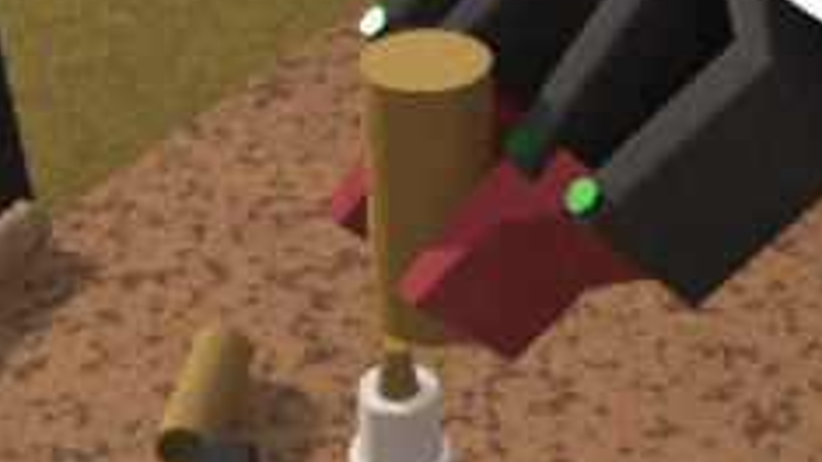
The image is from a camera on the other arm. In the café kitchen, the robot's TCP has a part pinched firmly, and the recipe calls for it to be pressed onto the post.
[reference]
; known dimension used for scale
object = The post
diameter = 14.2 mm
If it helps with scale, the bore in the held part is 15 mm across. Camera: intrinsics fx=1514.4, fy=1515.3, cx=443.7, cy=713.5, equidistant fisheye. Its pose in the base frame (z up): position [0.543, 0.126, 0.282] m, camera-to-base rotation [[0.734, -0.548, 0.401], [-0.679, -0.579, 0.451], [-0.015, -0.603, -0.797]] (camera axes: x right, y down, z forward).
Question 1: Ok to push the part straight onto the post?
Not yet. Move the part 6 mm left and 2 mm away from the camera. Then guide it straight on.
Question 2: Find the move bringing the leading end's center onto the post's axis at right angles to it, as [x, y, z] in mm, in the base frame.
[-3.4, 5.0, 0.0]
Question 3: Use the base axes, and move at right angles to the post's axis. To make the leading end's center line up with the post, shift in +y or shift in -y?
+y
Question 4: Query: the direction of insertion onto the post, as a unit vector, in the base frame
[0.00, 0.00, -1.00]
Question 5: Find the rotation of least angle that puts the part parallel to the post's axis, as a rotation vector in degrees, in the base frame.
[0, 0, 0]
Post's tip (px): (395, 344)
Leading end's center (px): (432, 312)
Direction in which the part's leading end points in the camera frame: [0.02, 0.60, 0.80]
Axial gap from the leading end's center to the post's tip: 7 mm
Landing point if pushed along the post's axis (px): (433, 349)
